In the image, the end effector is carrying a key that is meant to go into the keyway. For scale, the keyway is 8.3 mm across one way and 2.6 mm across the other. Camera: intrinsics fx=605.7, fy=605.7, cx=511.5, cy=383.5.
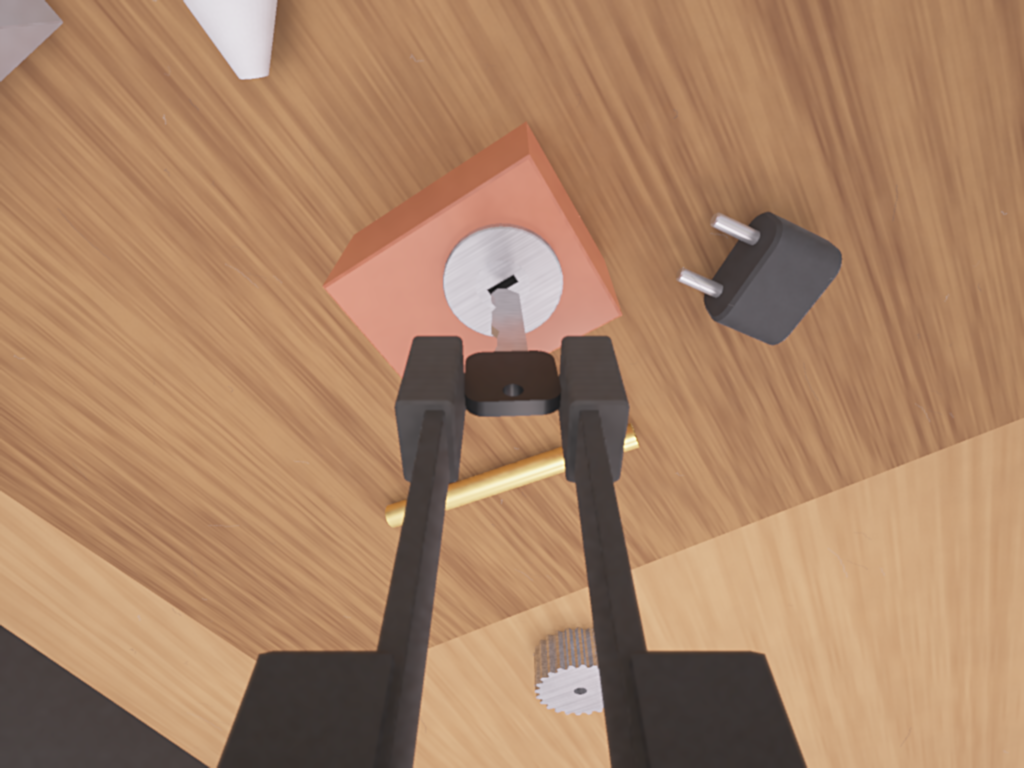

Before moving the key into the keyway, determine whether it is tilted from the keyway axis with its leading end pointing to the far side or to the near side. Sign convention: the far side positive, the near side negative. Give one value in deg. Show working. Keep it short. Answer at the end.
Leading end at x=502, y=293
30 mm back along its center line: x=508, y=353
If it were straight, that would be at x=500, y=354
The difference has a component of 1.1 px to the near side
At about 4.06 px/mm, that's 1.1 / 4.06 = 0.3 mm
Its tail end leans asin(0.3 / 30) = 1° that way, so its leading end points to the far side
Answer: 1

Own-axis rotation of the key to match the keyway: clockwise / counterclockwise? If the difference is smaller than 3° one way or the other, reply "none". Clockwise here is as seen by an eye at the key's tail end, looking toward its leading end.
Counterclockwise

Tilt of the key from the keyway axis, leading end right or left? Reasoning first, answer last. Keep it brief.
Leading end at x=502, y=293
30 mm back along its center line: x=508, y=353
If it were straight, that would be at x=500, y=354
The difference has a component of 7.9 px right
At about 4.73 px/mm, that's 7.9 / 4.73 = 1.7 mm
Its tail end leans asin(1.7 / 30) = 3° that way, so its leading end points left
Answer: Left

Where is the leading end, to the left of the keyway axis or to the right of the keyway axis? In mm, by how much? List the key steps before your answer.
Leading end at x=502, y=293, keyway at x=502, y=285
Gap along the axis ≈ 4.4 mm
Pushed straight in, it lands at x=502, y=285
Its miss has a component of 0.1 px right
Scale that way ≈ 3.87 px/mm
Offset = 0.1 / 3.87 = 0.0 mm
Answer: 0.0 mm

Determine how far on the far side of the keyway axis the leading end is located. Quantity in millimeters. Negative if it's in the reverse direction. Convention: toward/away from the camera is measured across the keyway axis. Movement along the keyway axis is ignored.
0.0
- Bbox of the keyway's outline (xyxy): [486, 273, 519, 297]
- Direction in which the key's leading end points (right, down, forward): [-0.06, -0.55, 0.83]
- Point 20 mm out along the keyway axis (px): x=501, y=322
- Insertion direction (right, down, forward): [0.00, -0.56, 0.83]
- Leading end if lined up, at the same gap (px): x=502, y=293
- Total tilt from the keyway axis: 3°
